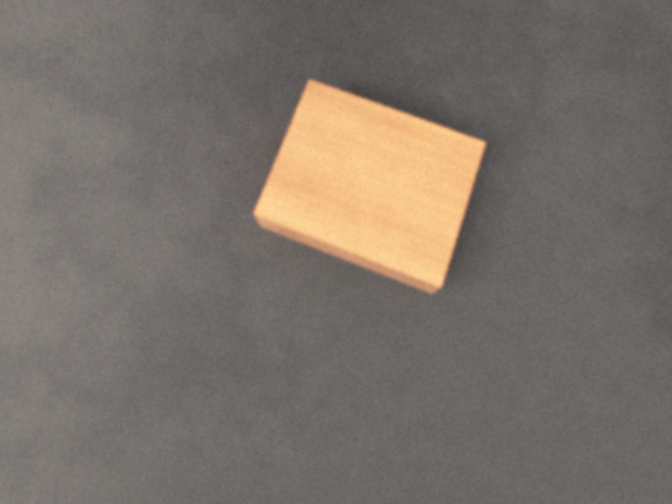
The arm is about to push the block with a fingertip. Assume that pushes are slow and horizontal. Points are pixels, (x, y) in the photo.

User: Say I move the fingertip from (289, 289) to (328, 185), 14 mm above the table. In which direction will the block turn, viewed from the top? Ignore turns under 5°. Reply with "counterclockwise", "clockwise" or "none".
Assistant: clockwise
